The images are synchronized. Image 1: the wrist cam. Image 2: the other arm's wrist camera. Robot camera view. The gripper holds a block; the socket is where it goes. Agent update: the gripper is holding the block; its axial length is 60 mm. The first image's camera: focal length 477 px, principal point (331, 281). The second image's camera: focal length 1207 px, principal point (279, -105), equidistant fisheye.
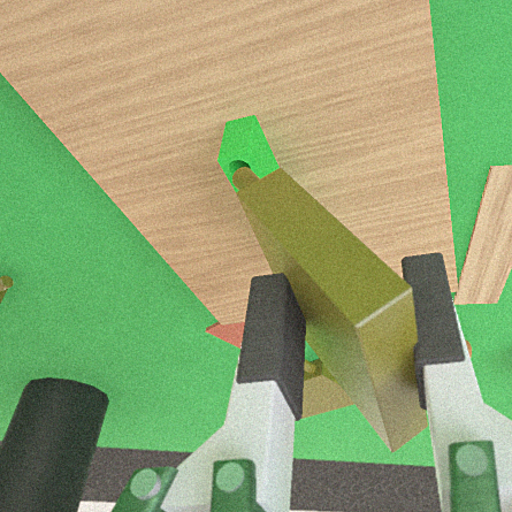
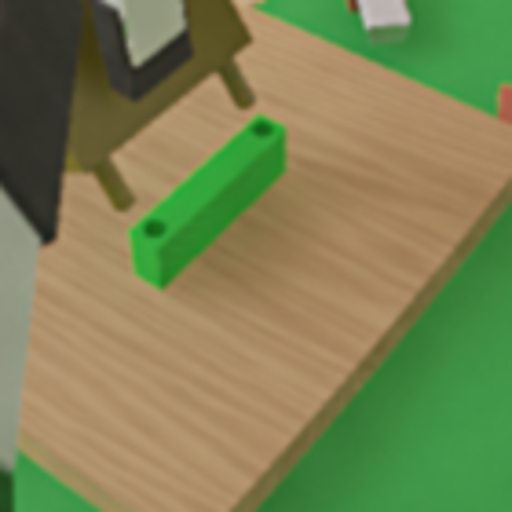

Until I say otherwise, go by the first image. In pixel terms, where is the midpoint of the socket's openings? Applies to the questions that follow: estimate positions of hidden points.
(268, 222)
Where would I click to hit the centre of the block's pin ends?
(267, 236)
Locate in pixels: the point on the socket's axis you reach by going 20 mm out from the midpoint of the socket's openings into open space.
(262, 274)
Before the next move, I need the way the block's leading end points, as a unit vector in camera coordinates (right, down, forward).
[-0.54, -0.58, 0.62]
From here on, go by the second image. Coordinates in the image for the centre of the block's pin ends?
(189, 154)
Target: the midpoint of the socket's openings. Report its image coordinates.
(210, 177)
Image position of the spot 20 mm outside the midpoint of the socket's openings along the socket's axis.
(207, 118)
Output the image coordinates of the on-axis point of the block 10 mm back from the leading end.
(169, 120)
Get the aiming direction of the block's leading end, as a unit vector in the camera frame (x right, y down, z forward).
[0.46, 0.87, 0.17]
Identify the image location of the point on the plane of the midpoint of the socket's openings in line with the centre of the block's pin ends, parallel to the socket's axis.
(192, 183)
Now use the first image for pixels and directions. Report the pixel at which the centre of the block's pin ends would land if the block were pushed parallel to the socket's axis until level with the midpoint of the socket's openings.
(270, 210)
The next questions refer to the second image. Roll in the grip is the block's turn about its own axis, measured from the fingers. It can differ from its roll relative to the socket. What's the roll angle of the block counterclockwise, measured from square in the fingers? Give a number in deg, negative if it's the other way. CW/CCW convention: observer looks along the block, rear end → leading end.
1
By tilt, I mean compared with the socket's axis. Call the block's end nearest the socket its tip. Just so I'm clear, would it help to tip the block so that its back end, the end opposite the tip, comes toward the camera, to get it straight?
Yes
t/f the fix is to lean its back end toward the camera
true
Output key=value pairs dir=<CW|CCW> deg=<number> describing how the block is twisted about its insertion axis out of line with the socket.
dir=CW deg=5
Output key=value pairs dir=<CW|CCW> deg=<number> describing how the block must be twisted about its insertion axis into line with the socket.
dir=CCW deg=5
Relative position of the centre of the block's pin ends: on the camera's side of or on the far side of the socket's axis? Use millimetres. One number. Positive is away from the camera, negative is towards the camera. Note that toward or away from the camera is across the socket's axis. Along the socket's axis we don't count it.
-1.8
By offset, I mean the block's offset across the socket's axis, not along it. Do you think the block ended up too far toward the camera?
Yes
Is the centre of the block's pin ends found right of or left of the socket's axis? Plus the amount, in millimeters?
4.7 mm left
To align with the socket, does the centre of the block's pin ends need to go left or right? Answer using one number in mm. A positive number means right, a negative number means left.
4.7
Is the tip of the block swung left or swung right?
It's swung right.
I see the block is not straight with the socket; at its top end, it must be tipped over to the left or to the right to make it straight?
It must be tipped to the right.
